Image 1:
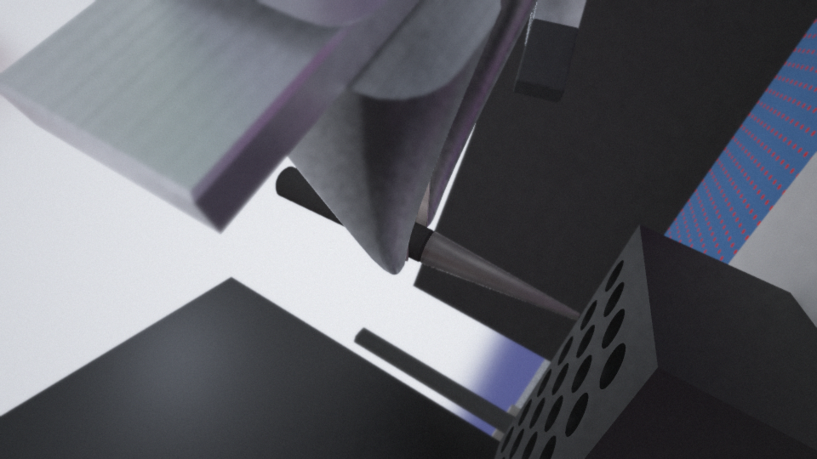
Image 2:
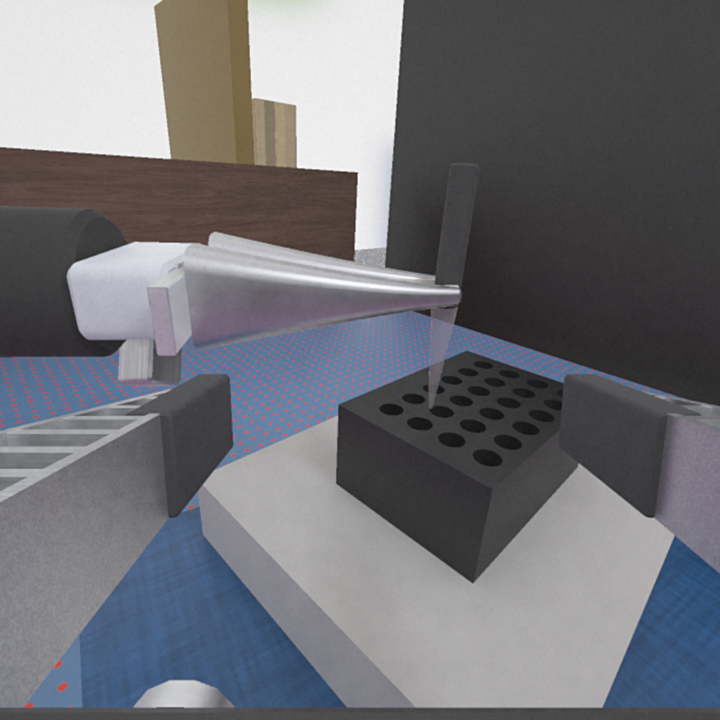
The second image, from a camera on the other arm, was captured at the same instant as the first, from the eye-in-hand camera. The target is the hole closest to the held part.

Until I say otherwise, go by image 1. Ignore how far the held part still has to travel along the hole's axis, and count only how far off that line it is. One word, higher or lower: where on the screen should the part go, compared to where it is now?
higher

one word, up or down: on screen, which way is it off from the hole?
down

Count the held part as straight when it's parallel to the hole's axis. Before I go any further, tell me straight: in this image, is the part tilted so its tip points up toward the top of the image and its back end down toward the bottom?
Yes

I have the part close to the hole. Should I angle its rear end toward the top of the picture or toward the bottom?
Top

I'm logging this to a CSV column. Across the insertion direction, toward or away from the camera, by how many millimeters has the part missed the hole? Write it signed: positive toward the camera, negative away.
-3.7

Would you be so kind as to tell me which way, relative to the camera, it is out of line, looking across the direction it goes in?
Away from the camera
